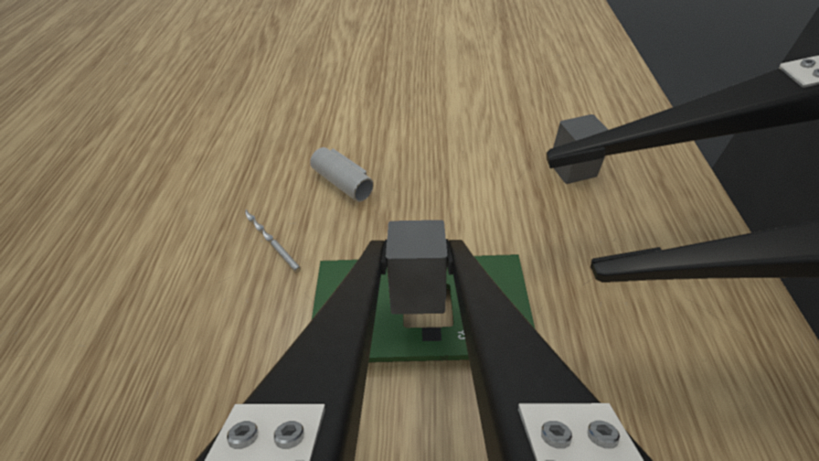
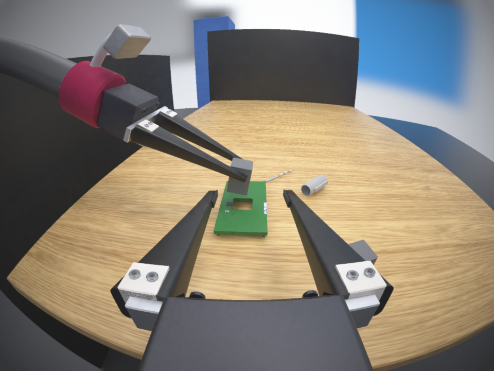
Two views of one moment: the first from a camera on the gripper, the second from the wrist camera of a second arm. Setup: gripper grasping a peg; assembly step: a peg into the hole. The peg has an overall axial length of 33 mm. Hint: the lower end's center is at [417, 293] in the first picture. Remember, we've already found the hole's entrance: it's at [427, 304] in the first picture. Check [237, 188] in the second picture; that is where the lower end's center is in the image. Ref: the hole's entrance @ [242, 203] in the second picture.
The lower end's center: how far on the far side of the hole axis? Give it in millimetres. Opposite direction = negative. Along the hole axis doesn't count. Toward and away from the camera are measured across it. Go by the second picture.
5

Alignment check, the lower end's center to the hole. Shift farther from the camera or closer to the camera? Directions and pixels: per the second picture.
Closer

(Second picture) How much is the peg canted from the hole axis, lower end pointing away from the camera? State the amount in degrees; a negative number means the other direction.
1.4

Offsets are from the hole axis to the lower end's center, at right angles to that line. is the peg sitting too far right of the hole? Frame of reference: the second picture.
no

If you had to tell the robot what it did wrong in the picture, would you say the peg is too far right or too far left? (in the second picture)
I'd say it's too far left.

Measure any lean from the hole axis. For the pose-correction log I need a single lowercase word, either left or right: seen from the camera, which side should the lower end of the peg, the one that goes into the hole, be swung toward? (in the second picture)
right

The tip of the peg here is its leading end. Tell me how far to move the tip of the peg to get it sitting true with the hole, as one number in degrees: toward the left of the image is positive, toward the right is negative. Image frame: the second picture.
-10.6°
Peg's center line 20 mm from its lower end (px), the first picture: [417, 261]
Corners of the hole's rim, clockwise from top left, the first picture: [402, 284], [450, 283], [454, 326], [403, 327]
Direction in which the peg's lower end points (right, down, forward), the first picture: [0.03, 0.78, 0.63]
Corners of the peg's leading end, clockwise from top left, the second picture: [229, 181], [248, 185], [247, 195], [226, 191]
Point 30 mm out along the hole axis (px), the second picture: [241, 182]
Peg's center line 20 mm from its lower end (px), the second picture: [240, 173]
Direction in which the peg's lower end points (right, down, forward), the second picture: [-0.17, 0.84, 0.51]
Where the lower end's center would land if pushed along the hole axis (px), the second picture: [238, 201]
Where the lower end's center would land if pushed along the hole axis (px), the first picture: [418, 314]
